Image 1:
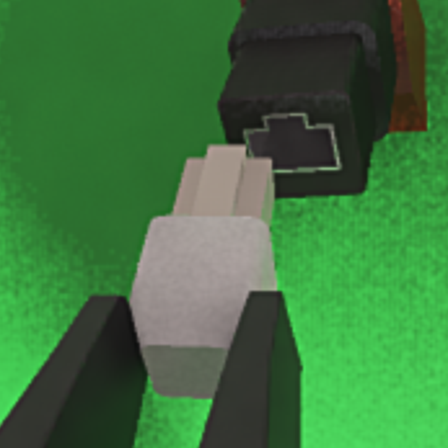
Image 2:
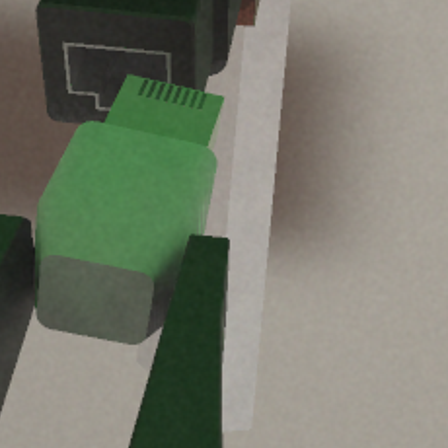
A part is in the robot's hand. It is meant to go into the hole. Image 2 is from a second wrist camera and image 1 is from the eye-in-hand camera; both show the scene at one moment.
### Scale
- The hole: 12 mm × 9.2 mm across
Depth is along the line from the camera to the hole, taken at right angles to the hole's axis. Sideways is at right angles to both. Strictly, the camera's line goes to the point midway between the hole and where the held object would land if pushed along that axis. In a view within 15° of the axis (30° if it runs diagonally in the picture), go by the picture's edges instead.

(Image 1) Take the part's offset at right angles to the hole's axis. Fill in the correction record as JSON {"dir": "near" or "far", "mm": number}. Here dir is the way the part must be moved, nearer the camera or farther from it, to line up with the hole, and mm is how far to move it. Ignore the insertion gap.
{"dir": "near", "mm": 3.1}
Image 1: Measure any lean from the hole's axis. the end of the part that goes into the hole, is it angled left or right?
left
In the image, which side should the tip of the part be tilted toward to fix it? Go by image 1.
Right
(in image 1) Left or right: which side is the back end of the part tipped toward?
Right
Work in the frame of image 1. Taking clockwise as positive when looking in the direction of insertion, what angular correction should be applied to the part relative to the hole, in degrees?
-7.5°
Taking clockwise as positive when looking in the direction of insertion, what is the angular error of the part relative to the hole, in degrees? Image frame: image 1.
7.5°
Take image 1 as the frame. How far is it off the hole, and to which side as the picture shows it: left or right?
7.0 mm to the left
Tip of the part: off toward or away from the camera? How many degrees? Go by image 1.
Toward, 2.1°
